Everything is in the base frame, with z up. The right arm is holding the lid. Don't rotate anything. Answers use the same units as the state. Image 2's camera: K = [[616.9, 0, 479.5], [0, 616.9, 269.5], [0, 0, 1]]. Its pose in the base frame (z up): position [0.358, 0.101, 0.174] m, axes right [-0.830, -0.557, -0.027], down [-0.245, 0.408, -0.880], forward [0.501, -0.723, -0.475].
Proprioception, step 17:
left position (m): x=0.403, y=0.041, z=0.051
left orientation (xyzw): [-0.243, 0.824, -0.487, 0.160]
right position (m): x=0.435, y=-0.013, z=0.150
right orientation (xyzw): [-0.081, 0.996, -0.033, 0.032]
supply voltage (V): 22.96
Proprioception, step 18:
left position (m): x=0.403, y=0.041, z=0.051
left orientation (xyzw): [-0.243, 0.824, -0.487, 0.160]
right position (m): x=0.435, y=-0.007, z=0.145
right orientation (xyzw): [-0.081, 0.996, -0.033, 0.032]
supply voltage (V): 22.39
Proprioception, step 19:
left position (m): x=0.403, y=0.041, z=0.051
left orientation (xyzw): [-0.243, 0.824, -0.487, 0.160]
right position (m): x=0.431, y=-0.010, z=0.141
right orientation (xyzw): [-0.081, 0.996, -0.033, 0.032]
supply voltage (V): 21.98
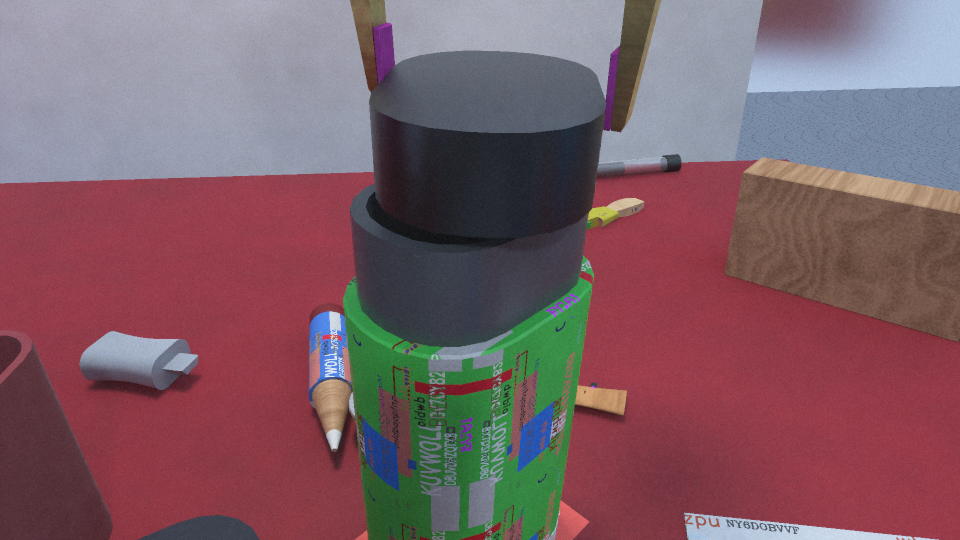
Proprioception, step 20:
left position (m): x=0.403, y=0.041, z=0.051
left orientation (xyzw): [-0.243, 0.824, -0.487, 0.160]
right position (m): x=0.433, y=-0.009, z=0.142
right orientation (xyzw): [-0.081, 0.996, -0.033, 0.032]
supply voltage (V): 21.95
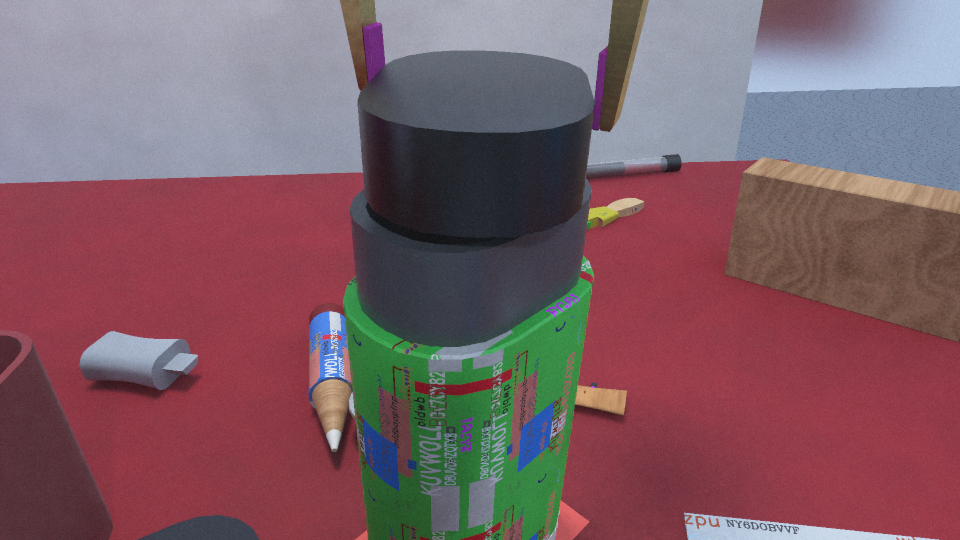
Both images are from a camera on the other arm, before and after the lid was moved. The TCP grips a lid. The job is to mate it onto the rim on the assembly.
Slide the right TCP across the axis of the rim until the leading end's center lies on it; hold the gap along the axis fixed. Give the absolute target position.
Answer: x=0.432, y=-0.007, z=0.142

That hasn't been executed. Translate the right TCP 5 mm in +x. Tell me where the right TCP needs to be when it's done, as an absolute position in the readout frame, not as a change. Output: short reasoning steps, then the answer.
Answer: Now at x=0.433, y=-0.009, z=0.142
Move by x=0.005, y=0.000, z=0.000
x: 0.433 + 0.005 = 0.438
y: -0.009 + 0.000 = -0.009
z: 0.142 + 0.000 = 0.142
Answer: x=0.438, y=-0.009, z=0.142
